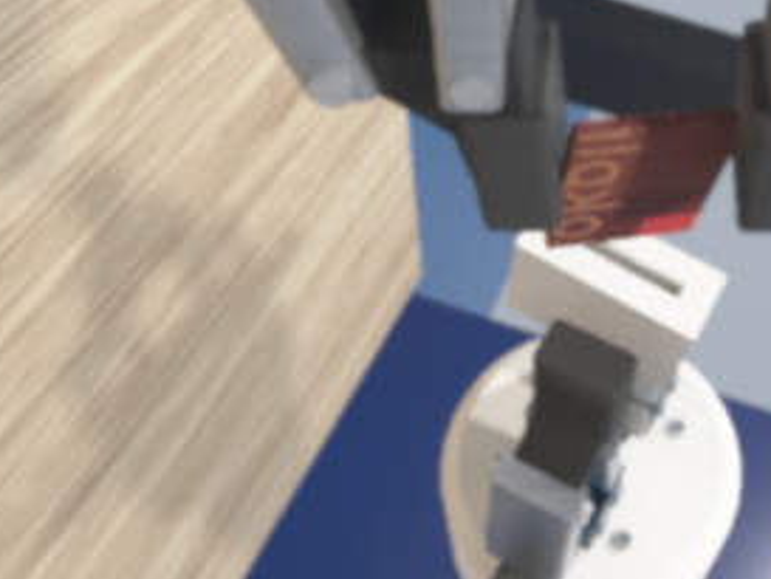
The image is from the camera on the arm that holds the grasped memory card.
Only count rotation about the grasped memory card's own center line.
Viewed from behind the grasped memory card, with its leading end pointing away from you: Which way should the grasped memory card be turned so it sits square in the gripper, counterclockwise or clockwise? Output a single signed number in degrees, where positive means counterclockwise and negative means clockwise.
-15

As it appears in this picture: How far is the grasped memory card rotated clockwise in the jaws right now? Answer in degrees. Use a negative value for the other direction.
-15

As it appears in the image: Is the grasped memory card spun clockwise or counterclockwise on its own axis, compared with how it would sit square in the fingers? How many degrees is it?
counterclockwise, 15°

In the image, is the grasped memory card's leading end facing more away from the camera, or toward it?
away
